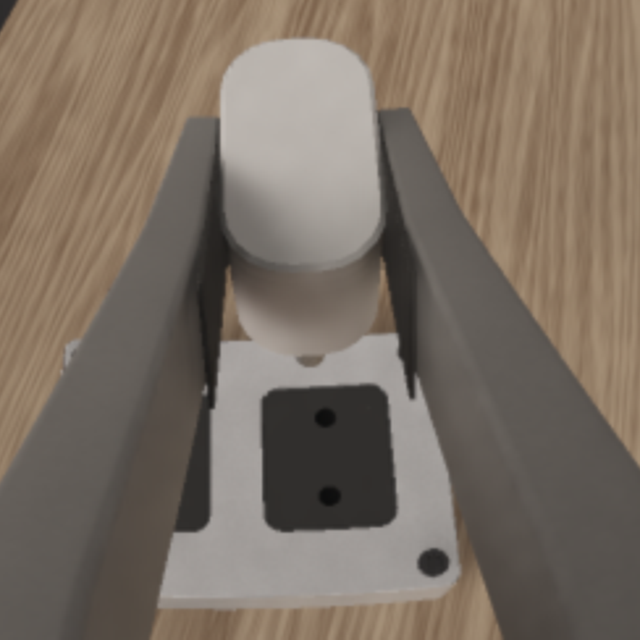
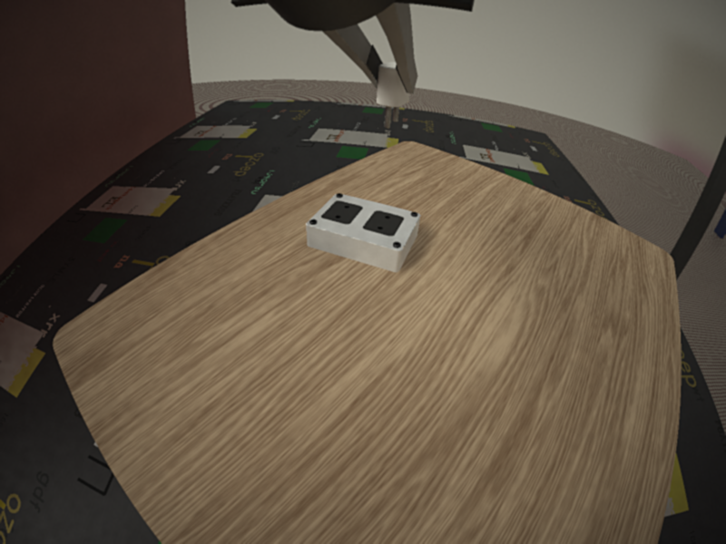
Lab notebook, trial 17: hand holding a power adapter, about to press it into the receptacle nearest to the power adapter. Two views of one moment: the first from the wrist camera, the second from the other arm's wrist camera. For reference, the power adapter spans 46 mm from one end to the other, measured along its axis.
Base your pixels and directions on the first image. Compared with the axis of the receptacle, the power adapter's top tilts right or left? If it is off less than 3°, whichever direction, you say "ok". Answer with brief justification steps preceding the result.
Tip at (307, 298)
30 mm back along its center line: (302, 208)
If it were straight, that would be at (302, 208)
The difference has a component of 0.0 px right
At about 7.89 px/mm, that's 0.0 / 7.89 = 0.0 mm
Its top leans asin(0.0 / 30) = 0° that way
Answer: ok
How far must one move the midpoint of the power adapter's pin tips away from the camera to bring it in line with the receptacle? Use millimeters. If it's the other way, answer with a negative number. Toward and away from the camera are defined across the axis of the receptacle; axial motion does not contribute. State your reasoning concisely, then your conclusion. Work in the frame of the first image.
The first image: tip at (307, 298), receptacle at (327, 456)
The second image: tip at (391, 124), receptacle at (384, 222)
Let g be the gap along the axis, d the offset away from the first image's camera, and s the offset to the right in the first image
s ≈ -2.8 mm
In the first image it looks 24.8 mm out along the axis: 0.26 g + 0.97 d + 0.02 s = 24.8
In the second image it looks 74.8 mm out along the axis: 0.84 g + 0.52 d - 0.16 s = 74.8
Solving: g = 87.1 mm, d = 2.3 mm
Answer: -2.3
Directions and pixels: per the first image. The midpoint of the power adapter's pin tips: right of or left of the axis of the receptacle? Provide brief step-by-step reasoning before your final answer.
Tip at (307, 298), receptacle at (327, 456)
Gap along the axis ≈ 86.7 mm
Pushed straight in, it lands at (314, 446)
Its miss has a component of 13.1 px left
Scale that way ≈ 4.65 px/mm
Offset = 13.1 / 4.65 = 2.8 mm
Answer: Left
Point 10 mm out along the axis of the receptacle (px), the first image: (327, 445)
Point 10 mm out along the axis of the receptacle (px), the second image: (385, 212)
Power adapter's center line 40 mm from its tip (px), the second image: (395, 72)
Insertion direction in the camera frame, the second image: [-0.05, 0.75, 0.65]
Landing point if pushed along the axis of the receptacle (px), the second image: (382, 220)
